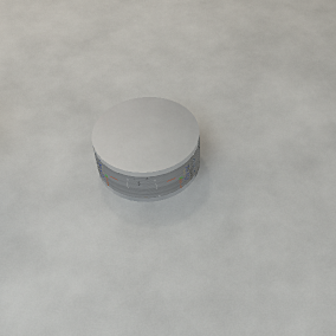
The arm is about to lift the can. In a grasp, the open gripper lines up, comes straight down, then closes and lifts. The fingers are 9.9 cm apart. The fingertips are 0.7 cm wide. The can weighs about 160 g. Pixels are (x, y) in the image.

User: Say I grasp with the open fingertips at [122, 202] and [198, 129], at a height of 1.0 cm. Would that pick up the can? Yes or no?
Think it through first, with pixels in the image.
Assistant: Way in: clear.
The fingers overlap it by 2.5 cm from their tips.
Width at the pads: 8.0 cm
Once gripped, the pads press on it about 15° from head-on.
Weight: about 160 g
Center of mass: [147, 147], 1.7 cm horizontally from the middle of where it's gripped
The pads can hold that.
Answer: Yes
